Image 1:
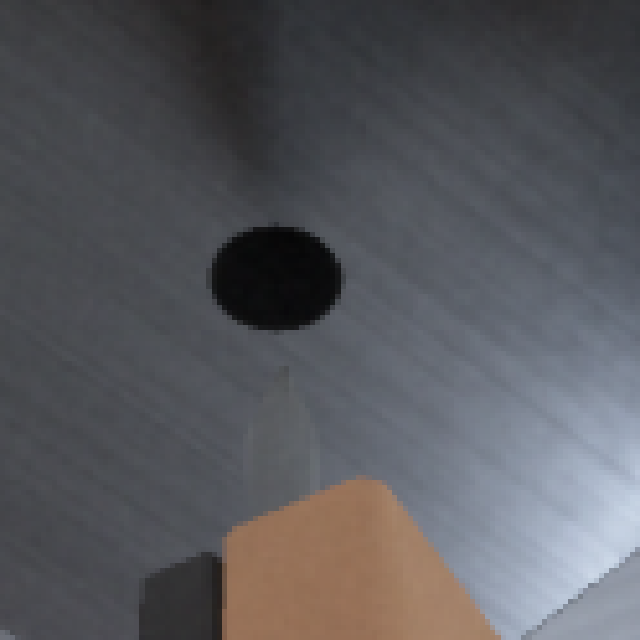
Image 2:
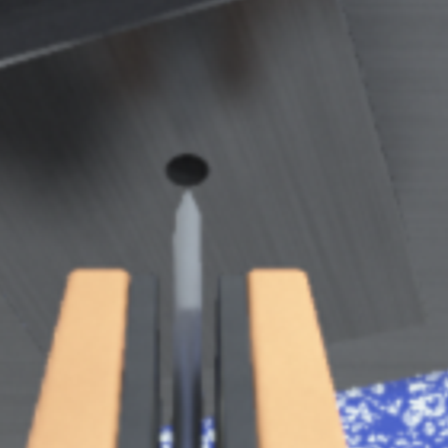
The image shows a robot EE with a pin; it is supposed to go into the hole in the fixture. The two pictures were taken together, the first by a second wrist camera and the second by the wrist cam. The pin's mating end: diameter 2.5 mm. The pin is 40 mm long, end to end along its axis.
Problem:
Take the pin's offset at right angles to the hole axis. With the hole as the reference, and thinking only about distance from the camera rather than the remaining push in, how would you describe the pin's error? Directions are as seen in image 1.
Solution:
Further from the camera than the target
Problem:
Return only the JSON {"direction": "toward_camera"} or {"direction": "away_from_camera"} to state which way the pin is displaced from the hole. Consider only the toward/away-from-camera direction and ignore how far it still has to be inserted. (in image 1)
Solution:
{"direction": "away_from_camera"}
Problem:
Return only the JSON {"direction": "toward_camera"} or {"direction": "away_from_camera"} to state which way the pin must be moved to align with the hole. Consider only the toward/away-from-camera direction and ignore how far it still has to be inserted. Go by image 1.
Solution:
{"direction": "toward_camera"}
